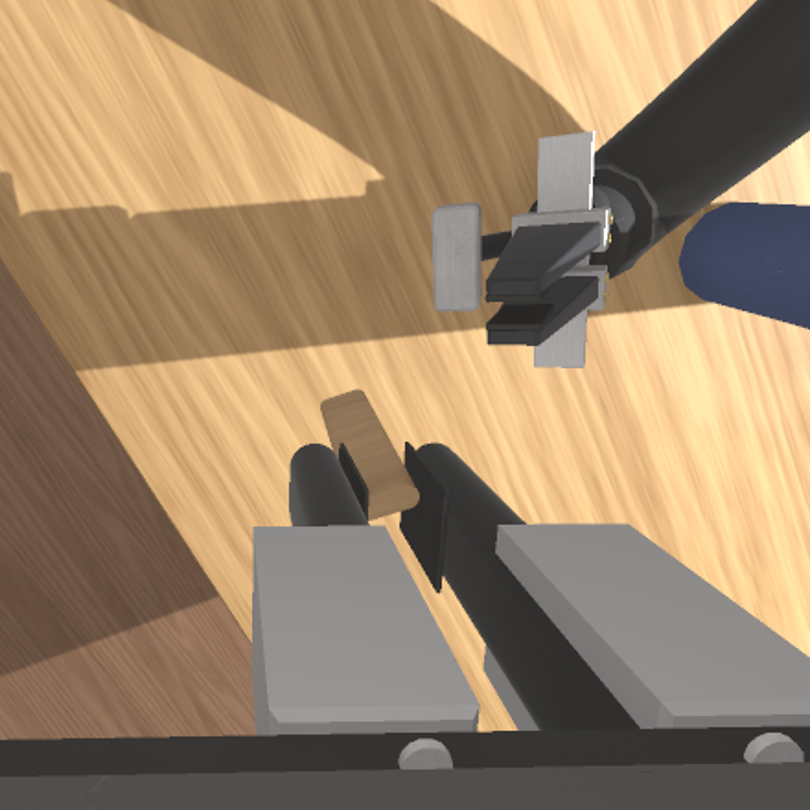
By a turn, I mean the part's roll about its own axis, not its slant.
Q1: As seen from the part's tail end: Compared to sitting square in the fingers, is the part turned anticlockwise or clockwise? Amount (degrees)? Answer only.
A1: Anticlockwise, 19.7°
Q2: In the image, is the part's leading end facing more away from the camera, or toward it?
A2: Away
